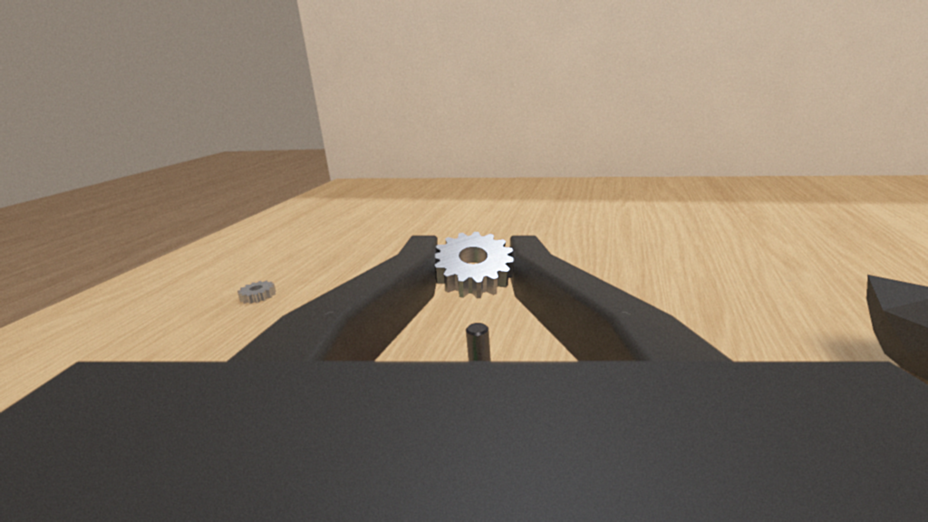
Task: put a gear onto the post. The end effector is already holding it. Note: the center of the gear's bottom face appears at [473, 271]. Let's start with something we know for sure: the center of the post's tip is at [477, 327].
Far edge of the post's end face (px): [476, 322]
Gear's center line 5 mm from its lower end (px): [473, 260]
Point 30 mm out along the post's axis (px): [471, 250]
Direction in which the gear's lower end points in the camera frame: [0.01, 0.79, 0.61]
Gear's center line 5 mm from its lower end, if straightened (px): [472, 258]
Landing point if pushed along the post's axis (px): [477, 332]

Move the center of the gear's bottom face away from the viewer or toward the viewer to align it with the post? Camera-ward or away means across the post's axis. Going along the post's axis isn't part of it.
Away

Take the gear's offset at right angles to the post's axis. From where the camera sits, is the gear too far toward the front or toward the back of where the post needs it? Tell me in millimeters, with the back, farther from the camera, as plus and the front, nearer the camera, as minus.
-3.4 mm

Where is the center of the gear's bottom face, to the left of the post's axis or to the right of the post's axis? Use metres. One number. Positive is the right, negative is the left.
0.0002

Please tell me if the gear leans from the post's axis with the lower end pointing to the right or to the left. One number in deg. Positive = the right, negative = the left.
-3

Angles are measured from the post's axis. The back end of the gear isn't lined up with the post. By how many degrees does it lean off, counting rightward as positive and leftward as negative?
+3°

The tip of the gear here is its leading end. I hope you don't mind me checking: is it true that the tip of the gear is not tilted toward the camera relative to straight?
Yes

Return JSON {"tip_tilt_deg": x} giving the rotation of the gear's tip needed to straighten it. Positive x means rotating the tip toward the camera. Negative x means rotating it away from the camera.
{"tip_tilt_deg": 16}
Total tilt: 16 degrees
